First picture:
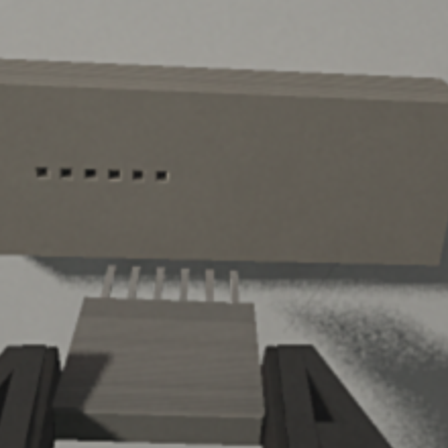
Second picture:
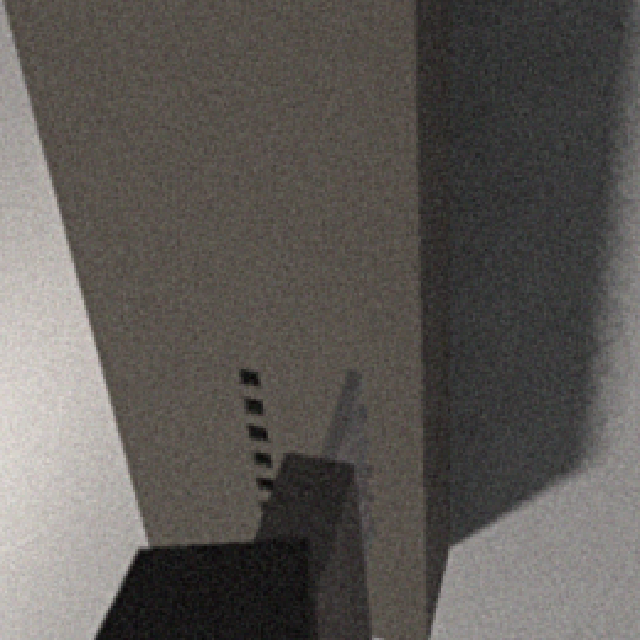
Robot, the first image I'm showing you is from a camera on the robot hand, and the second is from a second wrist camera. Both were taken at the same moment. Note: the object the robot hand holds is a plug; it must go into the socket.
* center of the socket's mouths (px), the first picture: (102, 175)
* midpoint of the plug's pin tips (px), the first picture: (173, 271)
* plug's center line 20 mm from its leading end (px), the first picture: (161, 390)
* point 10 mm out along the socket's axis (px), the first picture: (91, 213)
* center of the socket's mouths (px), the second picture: (260, 446)
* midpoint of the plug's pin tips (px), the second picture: (363, 453)
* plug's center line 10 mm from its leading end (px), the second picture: (326, 581)
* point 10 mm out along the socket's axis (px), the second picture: (218, 550)
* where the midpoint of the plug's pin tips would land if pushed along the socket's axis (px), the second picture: (385, 384)
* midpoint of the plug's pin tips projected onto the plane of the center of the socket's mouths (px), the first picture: (174, 243)
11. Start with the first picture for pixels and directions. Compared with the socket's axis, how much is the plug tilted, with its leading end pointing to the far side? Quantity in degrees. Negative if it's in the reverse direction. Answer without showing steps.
-1
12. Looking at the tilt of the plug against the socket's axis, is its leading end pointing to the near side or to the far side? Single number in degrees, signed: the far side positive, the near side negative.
-1
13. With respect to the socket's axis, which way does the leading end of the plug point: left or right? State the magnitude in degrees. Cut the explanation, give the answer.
right, 2°
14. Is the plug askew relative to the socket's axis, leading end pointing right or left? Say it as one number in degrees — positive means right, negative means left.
+2
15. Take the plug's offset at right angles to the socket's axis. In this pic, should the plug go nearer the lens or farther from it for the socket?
Nearer
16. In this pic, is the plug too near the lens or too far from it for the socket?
Too far
